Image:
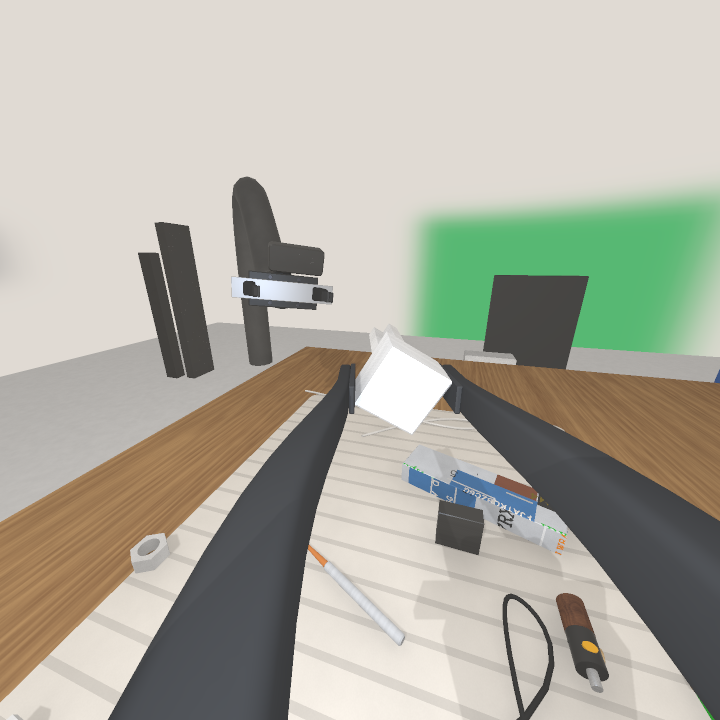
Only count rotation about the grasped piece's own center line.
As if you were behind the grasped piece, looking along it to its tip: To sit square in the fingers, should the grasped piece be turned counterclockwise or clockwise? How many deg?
Counterclockwise, 30.9 deg
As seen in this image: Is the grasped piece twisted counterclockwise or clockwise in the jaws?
Clockwise
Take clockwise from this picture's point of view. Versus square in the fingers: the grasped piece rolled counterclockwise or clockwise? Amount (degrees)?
Clockwise, 30.9 deg
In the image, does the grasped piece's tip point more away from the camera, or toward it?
Away
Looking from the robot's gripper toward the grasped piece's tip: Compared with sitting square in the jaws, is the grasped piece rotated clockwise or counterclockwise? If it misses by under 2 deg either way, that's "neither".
Clockwise
